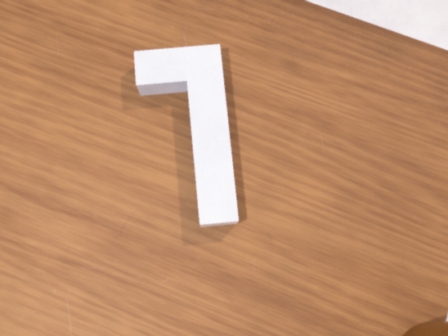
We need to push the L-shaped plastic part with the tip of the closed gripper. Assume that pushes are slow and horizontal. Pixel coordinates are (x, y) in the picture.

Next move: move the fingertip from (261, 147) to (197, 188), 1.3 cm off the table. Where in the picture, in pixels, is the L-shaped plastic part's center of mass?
(199, 120)

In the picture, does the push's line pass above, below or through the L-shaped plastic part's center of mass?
Below it

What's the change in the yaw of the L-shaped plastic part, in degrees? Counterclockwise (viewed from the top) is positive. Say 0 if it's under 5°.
-24
